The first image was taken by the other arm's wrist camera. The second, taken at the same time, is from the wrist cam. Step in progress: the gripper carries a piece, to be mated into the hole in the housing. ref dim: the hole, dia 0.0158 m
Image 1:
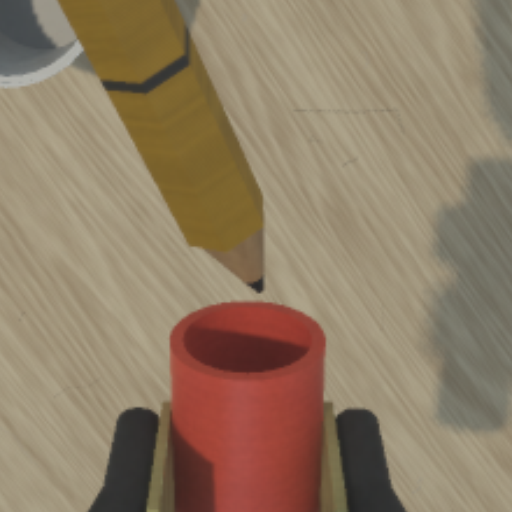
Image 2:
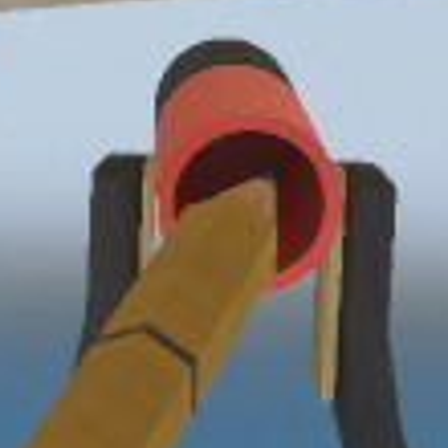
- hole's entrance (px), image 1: (247, 338)
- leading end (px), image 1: (260, 289)
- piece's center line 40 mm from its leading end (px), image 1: (136, 38)
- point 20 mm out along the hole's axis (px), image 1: (247, 188)
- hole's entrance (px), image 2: (248, 205)
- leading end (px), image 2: (268, 177)
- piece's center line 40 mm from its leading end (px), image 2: (134, 391)
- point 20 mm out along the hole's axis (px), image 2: (258, 244)
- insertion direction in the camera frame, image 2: [0.09, -0.22, 0.97]
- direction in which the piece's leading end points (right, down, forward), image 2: [0.40, -0.50, 0.76]
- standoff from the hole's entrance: 4.7 mm
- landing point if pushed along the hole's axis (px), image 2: (266, 169)
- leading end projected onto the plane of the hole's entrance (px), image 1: (260, 323)

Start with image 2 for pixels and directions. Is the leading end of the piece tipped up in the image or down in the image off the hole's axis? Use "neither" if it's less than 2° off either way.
up

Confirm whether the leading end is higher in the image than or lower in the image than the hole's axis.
higher

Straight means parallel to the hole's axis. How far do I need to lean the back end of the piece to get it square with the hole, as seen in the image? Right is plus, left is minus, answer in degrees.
19.1°

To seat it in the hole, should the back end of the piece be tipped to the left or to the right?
right

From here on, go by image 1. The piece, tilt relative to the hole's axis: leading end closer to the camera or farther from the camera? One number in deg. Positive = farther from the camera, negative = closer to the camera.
20.2

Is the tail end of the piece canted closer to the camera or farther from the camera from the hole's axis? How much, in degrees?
closer, 20.2°
